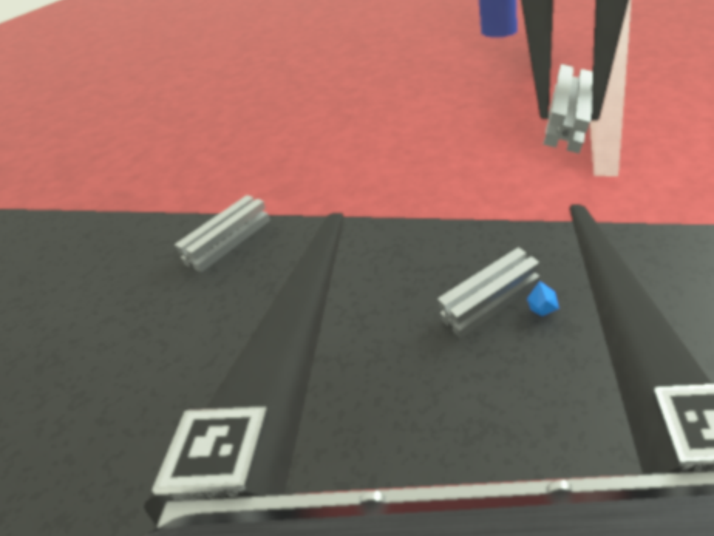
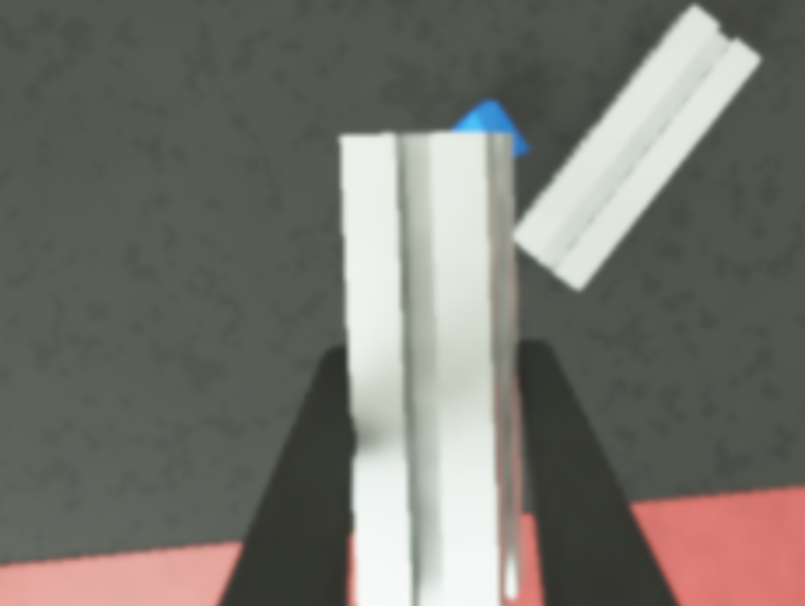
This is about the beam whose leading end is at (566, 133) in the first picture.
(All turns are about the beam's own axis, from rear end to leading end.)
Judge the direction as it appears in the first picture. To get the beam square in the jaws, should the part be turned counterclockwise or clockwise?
counterclockwise

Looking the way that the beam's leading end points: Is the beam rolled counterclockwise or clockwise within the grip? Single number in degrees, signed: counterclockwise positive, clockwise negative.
14

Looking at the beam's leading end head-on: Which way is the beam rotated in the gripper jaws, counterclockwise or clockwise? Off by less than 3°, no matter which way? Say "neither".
clockwise

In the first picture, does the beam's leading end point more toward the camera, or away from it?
toward

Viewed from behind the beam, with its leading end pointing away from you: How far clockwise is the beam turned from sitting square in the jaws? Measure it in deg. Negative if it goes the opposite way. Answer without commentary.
-14
